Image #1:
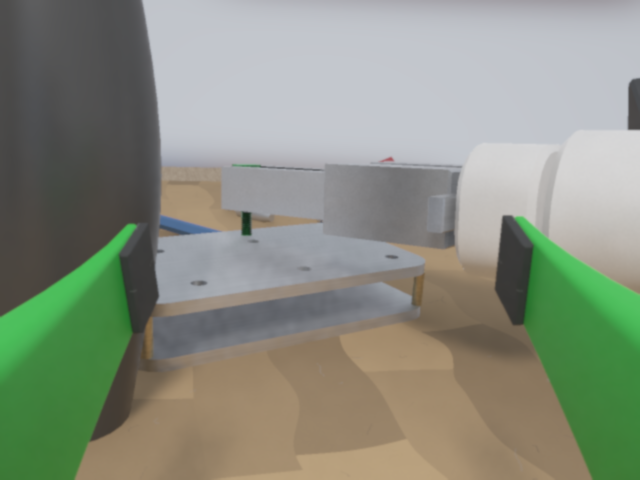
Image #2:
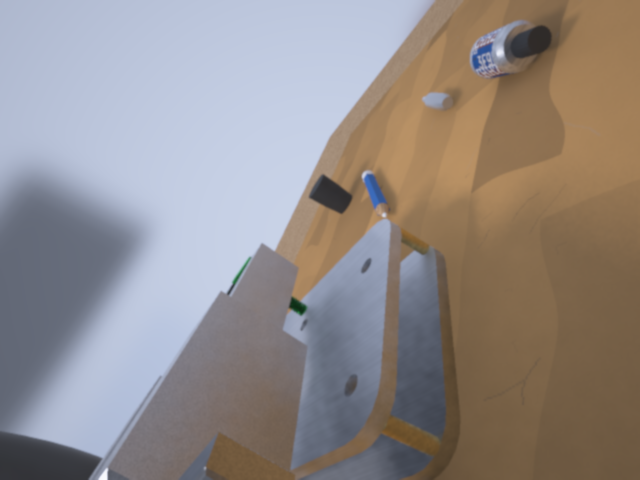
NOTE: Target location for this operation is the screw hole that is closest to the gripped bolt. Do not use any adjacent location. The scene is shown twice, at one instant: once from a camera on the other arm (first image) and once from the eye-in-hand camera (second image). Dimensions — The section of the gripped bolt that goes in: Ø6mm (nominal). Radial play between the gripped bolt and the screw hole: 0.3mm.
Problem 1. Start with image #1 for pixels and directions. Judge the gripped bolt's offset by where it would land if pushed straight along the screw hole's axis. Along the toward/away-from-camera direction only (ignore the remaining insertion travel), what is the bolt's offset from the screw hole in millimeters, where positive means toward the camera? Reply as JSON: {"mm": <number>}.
{"mm": -6.1}
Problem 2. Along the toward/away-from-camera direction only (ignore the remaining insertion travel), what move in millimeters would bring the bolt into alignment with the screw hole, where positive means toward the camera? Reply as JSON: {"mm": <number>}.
{"mm": 6.1}
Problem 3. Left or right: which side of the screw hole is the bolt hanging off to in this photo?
left
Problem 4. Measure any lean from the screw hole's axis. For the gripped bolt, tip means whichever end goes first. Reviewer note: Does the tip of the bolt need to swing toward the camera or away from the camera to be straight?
The tip needs to swing 6° away from the camera.
